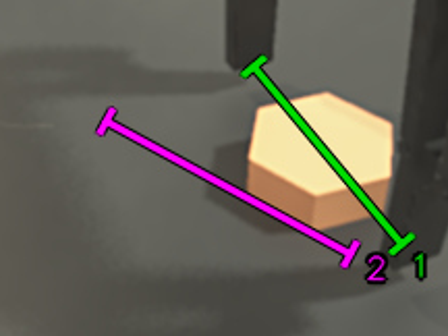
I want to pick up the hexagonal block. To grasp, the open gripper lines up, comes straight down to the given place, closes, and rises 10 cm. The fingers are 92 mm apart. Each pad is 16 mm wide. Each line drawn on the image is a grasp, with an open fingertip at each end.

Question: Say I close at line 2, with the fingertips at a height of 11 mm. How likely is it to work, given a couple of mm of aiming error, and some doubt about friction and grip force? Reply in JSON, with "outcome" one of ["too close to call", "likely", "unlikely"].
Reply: {"outcome": "unlikely"}
